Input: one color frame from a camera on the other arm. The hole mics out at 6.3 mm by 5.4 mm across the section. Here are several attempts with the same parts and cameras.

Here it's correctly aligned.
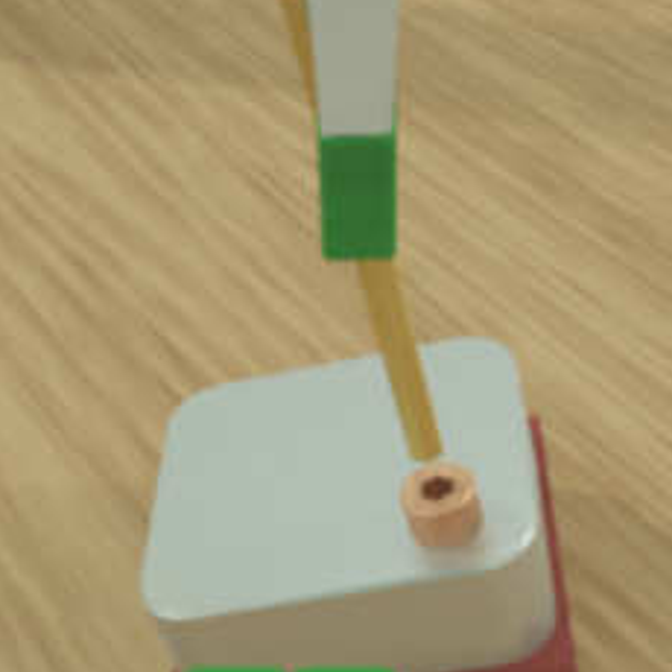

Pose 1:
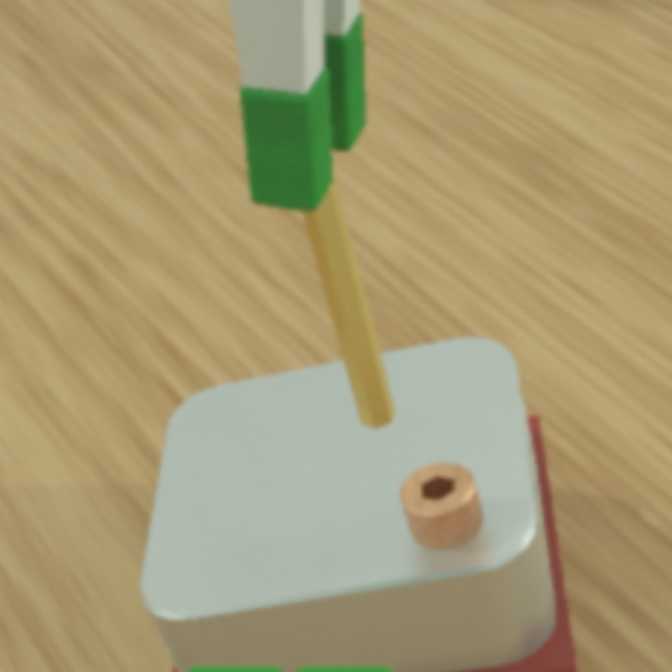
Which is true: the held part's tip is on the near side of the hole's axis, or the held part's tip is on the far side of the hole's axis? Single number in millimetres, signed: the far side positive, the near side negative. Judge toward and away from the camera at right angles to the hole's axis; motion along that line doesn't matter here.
6.7
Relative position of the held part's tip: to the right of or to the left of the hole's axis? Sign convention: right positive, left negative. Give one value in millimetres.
-5.8
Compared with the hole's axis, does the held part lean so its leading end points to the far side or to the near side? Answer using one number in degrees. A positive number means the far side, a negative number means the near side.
-6
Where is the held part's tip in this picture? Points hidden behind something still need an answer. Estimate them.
[379, 420]

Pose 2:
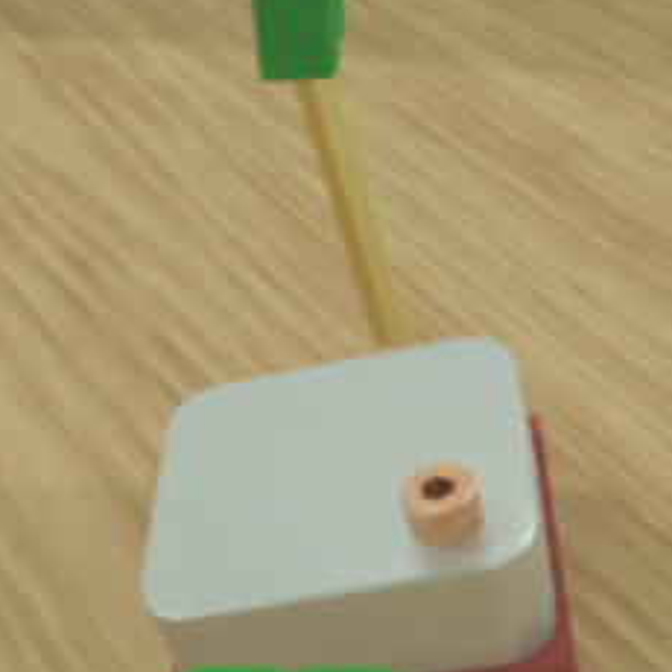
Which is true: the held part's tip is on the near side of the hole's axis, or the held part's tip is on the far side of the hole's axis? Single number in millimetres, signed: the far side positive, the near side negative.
3.0
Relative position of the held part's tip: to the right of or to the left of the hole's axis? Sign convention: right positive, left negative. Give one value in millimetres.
-0.4
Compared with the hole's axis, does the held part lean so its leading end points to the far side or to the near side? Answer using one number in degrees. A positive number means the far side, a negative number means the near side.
-8
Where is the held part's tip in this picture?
[393, 338]

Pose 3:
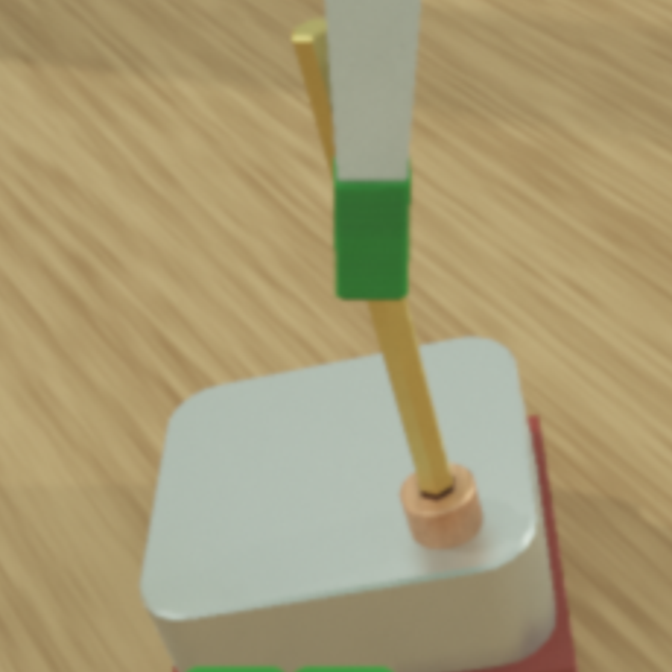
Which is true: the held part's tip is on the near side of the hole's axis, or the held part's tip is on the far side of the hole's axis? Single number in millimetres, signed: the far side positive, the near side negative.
0.0
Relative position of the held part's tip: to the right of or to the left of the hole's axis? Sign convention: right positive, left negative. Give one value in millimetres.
0.2
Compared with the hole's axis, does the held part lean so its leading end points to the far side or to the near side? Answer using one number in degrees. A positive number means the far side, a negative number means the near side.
0
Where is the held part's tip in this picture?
[436, 482]

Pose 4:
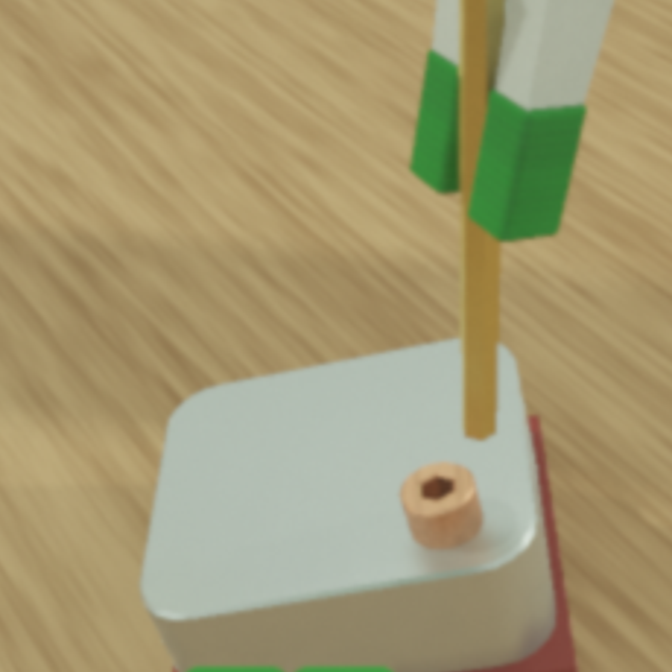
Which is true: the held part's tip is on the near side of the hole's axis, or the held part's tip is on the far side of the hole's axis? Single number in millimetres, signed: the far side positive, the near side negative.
4.5
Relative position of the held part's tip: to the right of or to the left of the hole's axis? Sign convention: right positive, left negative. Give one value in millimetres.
8.6
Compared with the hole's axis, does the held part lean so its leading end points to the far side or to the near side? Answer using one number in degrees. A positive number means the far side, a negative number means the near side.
6
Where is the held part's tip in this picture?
[479, 430]

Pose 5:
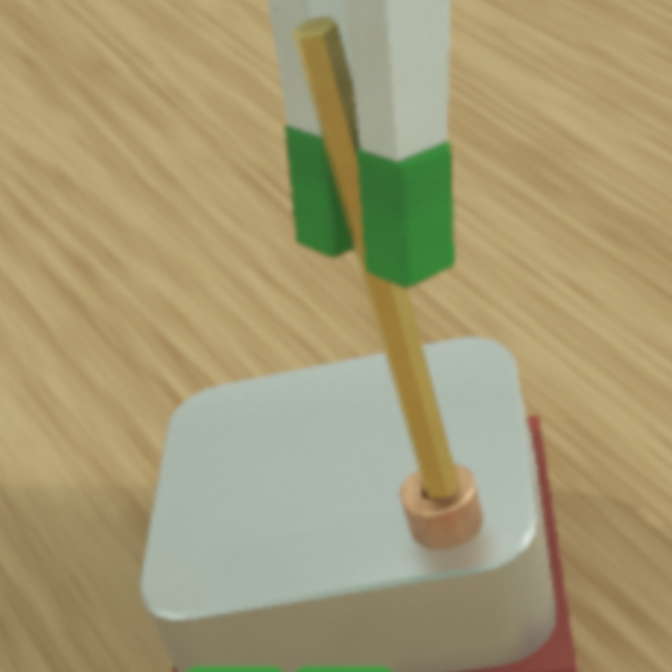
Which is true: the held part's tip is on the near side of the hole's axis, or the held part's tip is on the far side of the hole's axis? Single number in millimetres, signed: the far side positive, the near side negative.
-1.7
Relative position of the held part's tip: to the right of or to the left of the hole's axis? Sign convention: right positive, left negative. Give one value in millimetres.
0.7
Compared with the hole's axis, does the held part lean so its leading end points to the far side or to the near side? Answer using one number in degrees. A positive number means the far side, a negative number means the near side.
-2
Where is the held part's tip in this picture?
[441, 488]

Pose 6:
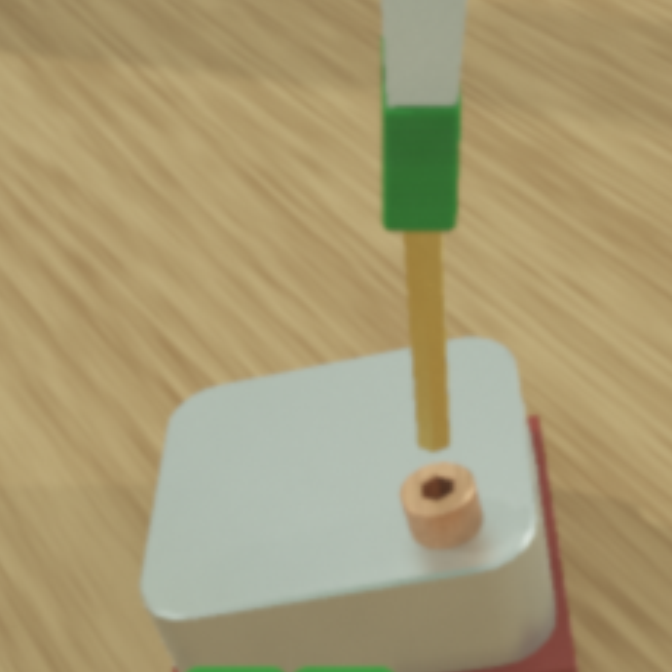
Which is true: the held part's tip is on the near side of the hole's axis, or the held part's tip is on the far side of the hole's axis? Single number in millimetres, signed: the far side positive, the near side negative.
1.6
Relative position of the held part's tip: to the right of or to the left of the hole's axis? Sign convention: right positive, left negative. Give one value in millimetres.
1.4
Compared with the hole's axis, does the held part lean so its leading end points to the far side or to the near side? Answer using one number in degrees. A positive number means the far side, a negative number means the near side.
-2
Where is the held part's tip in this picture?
[434, 443]

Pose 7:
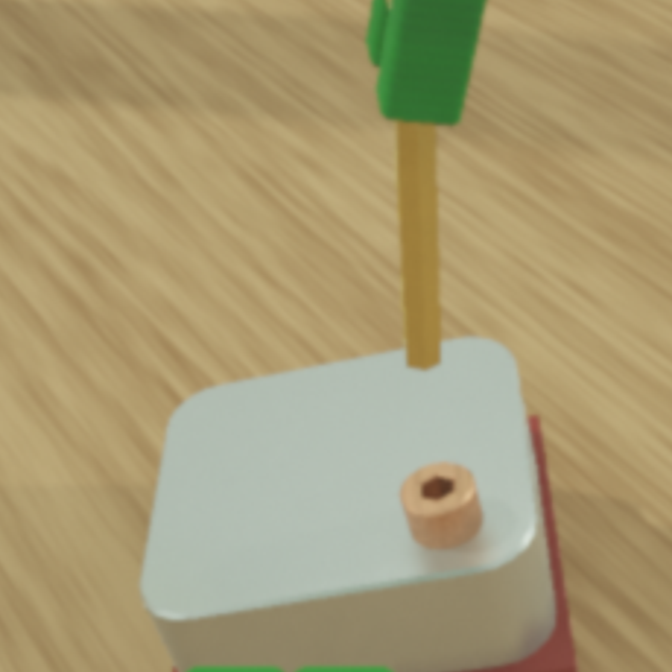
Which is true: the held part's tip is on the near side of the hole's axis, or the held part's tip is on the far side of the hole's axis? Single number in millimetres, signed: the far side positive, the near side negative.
-0.6
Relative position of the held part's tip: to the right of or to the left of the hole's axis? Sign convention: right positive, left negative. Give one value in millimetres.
2.9
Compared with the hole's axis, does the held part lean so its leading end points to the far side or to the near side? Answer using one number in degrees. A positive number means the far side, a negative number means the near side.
1
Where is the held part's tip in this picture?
[423, 361]
